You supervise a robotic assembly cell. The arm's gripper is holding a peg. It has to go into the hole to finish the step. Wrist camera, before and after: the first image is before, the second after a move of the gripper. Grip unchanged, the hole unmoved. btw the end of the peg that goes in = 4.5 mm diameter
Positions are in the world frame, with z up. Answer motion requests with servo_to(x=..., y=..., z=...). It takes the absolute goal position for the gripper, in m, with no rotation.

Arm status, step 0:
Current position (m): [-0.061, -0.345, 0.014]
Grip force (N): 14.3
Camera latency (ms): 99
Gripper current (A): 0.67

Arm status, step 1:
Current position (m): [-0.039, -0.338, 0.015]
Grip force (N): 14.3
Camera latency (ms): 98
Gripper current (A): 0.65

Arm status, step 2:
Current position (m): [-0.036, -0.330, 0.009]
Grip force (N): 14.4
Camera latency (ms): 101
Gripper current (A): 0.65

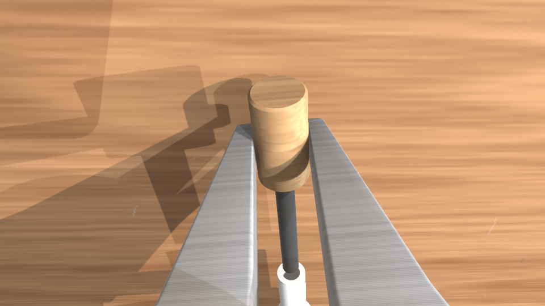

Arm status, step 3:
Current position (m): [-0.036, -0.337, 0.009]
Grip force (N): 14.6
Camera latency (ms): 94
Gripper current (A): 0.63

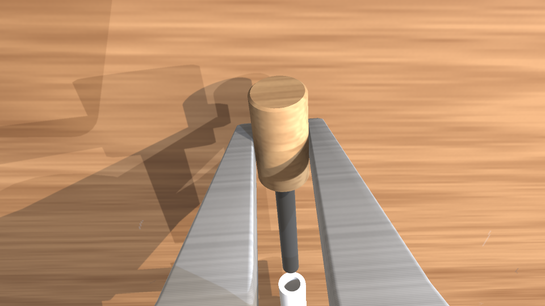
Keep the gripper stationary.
servo_to(x=-0.036, y=-0.337, z=0.009)
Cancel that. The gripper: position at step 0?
[-0.061, -0.345, 0.014]
